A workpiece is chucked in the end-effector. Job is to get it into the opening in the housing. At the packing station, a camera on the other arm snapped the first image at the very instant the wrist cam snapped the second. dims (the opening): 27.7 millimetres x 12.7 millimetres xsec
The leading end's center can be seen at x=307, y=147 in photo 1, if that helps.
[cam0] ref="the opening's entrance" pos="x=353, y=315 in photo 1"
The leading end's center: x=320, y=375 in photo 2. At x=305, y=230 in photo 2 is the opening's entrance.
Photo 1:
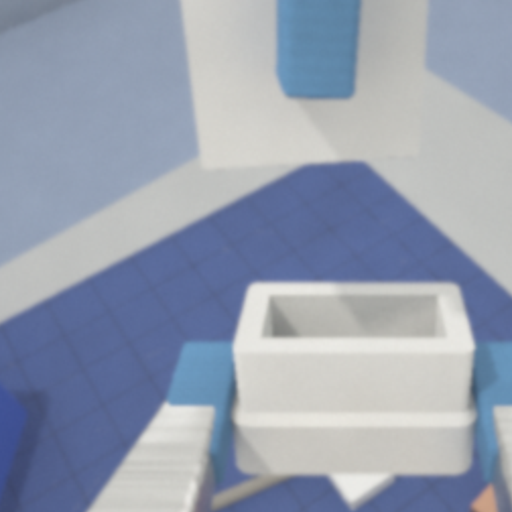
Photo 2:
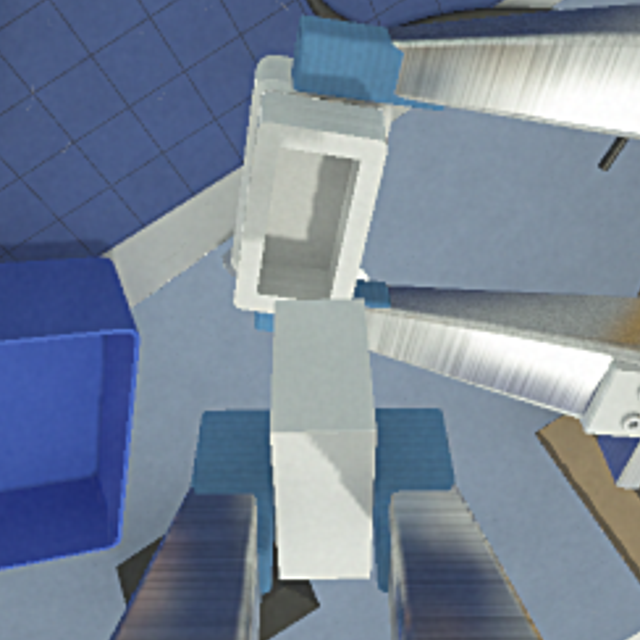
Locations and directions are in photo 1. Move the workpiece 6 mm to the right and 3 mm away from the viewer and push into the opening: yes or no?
No. Twist the workpiece 10° clockwise, as seen from its back end. Then make that move, and slide it straight in.

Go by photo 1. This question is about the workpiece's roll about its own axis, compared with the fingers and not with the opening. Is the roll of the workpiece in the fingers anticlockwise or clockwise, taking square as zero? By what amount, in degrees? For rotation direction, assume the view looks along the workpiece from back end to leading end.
0°
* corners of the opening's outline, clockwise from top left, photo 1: x=269, y=294, x=438, y=294, x=447, y=338, x=260, y=338
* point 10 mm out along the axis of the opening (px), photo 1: x=353, y=258
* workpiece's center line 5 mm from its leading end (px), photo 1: x=306, y=109
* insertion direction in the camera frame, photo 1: [0.00, 0.85, 0.52]
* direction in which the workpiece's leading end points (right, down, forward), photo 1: [0.00, 0.84, 0.54]
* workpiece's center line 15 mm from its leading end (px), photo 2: x=322, y=452
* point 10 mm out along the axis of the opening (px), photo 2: x=304, y=265
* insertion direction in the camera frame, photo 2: [0.01, -0.63, 0.77]
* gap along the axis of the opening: 28 mm
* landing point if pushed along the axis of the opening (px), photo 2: x=321, y=264
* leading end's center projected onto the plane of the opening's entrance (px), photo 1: x=313, y=327

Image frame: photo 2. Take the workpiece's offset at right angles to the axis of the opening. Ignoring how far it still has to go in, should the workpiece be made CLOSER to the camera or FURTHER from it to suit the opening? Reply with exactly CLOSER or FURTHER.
CLOSER
